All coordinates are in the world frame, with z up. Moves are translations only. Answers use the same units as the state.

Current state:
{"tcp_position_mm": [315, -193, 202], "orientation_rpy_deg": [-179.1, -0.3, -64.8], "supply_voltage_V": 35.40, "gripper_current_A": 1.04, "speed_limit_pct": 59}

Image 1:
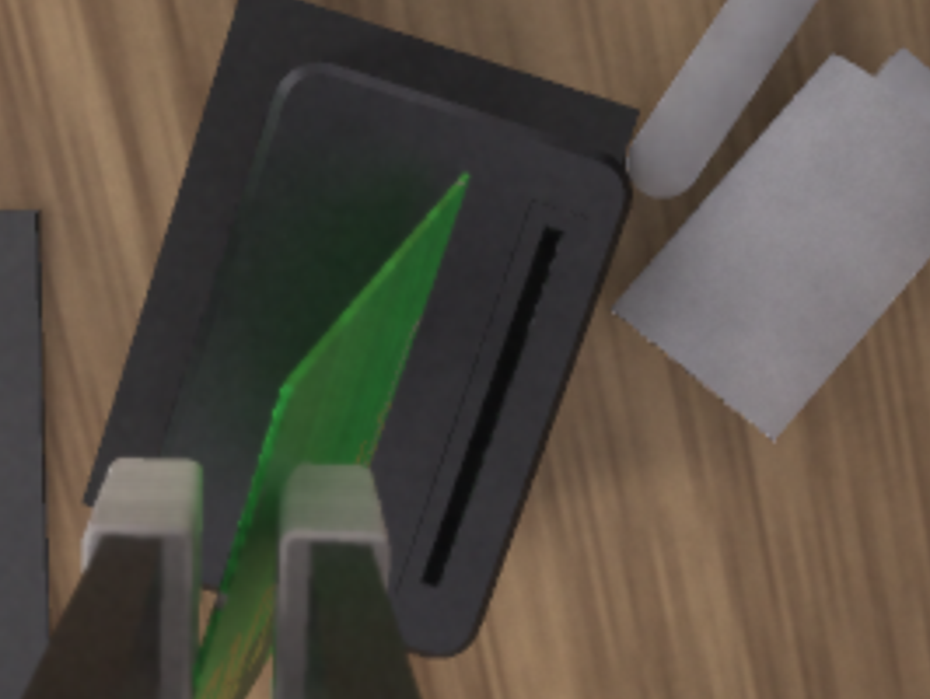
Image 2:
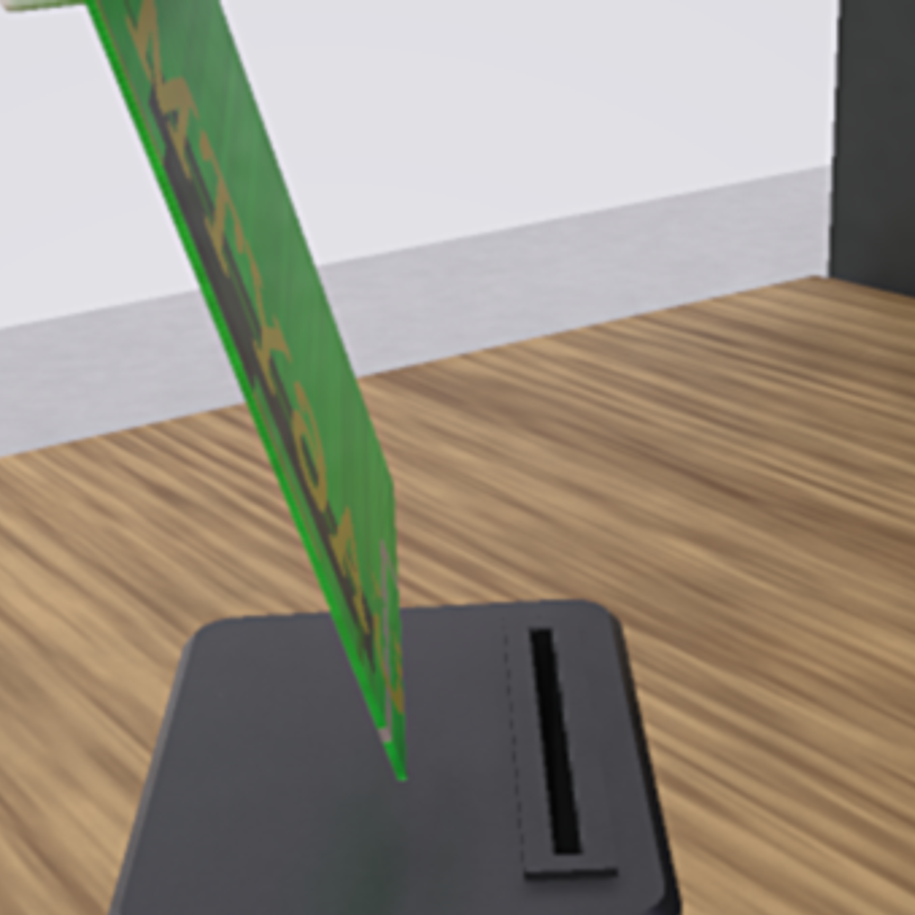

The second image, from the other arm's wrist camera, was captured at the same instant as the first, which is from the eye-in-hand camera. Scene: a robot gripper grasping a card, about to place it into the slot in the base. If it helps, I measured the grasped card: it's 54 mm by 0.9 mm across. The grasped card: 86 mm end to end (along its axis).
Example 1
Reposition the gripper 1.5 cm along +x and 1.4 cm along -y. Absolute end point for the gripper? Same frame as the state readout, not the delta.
[330, -207, 202]
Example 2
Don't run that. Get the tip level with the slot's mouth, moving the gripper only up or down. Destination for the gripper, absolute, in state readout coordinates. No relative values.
[315, -193, 191]
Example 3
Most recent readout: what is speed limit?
59%
